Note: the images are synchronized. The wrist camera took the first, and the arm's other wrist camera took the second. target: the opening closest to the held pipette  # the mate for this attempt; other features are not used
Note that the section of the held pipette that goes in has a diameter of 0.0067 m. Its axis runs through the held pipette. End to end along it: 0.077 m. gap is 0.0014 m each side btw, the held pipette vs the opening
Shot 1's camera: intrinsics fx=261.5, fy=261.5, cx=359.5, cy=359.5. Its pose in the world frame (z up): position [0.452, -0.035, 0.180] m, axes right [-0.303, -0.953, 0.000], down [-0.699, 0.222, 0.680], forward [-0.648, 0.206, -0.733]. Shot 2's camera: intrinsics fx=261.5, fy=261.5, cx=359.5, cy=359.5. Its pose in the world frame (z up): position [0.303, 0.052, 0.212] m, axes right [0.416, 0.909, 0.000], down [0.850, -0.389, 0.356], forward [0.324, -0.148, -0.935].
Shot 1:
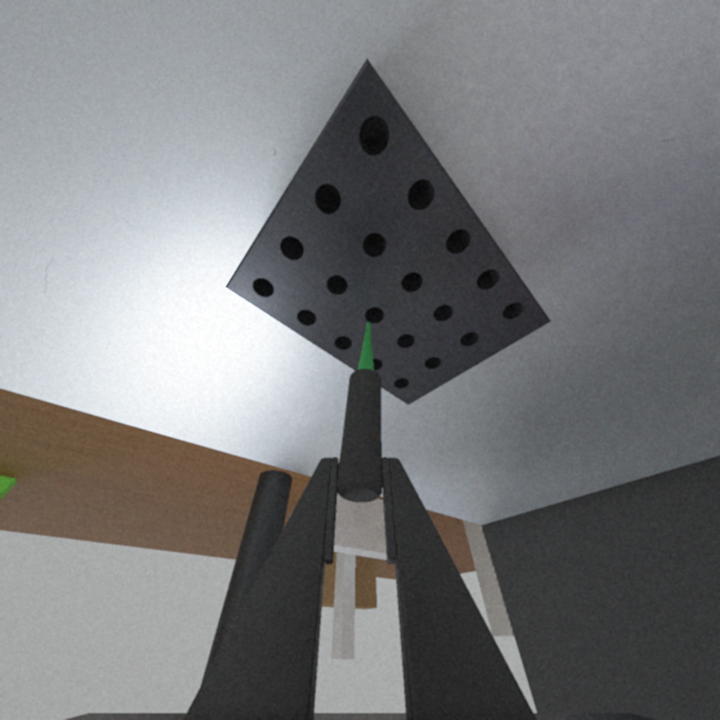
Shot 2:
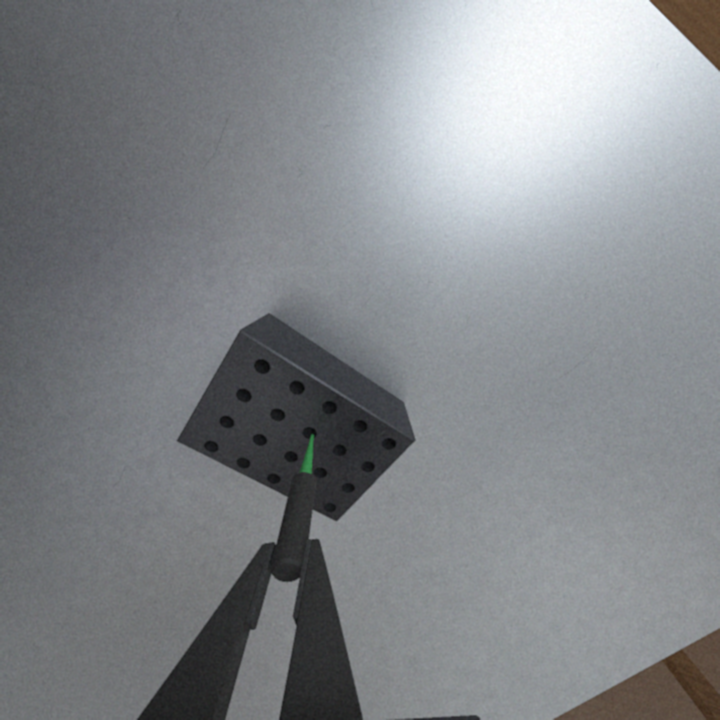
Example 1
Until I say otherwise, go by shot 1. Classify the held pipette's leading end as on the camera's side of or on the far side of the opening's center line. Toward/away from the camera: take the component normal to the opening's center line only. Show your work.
Shot 1: leading end at (368, 323), opening at (374, 315)
Shot 2: leading end at (312, 435), opening at (309, 433)
Let g be the gap along the axis, d the offset away from shot 1's camera, and s the offset to the right in shot 1
s ≈ -3.0 mm
In shot 1 it looks 3.3 mm out along the axis: 0.55 g + 0.84 d + 0.02 s = 3.3
In shot 2 it looks 0.9 mm out along the axis: 0.61 g - 0.69 d + 0.38 s = 0.9
Solving: g = 4.5 mm, d = 1.0 mm
Answer: Far side

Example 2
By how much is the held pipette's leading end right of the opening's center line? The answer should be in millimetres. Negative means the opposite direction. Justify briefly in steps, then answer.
Leading end at (368, 323), opening at (374, 315)
Gap along the axis ≈ 4.5 mm
Pushed straight in, it lands at (368, 317)
Its miss has a component of 6.1 px left
Scale that way ≈ 2.07 px/mm
Offset = 6.1 / 2.07 = 2.9 mm
Answer: -2.9

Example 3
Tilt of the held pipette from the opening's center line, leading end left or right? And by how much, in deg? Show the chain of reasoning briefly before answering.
Leading end at (368, 323)
50 mm back along its center line: (363, 410)
If it were straight, that would be at (372, 410)
The difference has a component of 8.7 px left
At about 3.01 px/mm, that's 8.7 / 3.01 = 2.9 mm
Its back end leans asin(2.9 / 50) = 3° that way, so its leading end points right
Answer: 3° right

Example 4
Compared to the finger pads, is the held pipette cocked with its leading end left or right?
Right

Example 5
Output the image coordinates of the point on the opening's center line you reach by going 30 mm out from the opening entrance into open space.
(377, 357)

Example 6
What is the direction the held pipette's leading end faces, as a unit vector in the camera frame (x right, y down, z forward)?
[0.06, -0.68, 0.73]

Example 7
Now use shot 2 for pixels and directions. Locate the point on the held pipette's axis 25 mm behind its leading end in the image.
(307, 464)

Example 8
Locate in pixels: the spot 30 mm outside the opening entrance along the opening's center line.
(299, 468)

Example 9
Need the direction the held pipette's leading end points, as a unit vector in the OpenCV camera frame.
[-0.06, -0.35, 0.94]

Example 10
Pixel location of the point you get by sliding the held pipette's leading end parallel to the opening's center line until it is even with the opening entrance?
(313, 431)
